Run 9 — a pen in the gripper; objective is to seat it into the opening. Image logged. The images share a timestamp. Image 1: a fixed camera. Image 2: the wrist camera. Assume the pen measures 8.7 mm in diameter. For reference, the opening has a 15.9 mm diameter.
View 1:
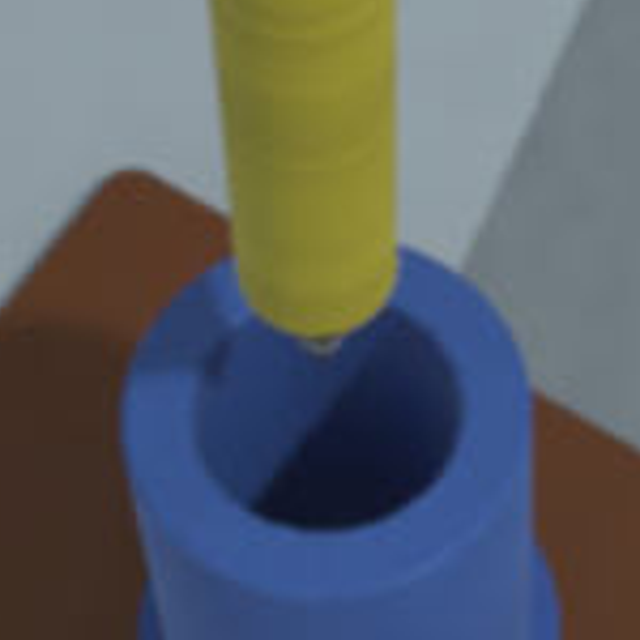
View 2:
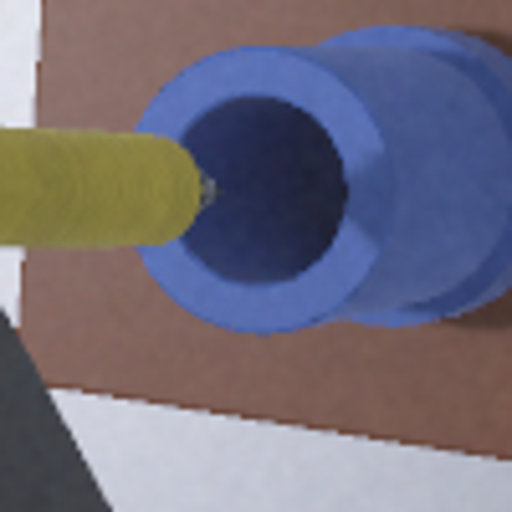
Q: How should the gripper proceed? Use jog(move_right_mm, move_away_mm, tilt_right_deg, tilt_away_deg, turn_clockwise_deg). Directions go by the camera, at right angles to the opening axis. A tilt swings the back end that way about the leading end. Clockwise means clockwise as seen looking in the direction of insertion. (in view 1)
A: jog(-0.1, 0.4, -1, 4, 0)
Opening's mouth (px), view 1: (325, 408)
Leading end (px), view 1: (321, 353)
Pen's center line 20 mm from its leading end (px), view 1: (312, 192)
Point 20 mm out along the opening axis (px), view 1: (308, 235)
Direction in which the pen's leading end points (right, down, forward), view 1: [0.01, 0.41, 0.91]
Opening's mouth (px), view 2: (254, 190)
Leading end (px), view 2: (217, 191)
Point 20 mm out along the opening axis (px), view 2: (156, 201)
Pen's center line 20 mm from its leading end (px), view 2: (99, 189)
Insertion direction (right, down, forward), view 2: [0.54, -0.05, 0.84]
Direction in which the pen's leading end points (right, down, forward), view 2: [0.59, 0.00, 0.81]
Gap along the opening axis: 7.4 mm
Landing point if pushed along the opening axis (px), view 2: (251, 187)
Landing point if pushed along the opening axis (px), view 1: (327, 413)
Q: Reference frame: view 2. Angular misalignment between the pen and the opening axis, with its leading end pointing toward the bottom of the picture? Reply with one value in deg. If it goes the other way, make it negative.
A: +3.0
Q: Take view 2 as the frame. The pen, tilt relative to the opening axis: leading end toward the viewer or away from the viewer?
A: Toward
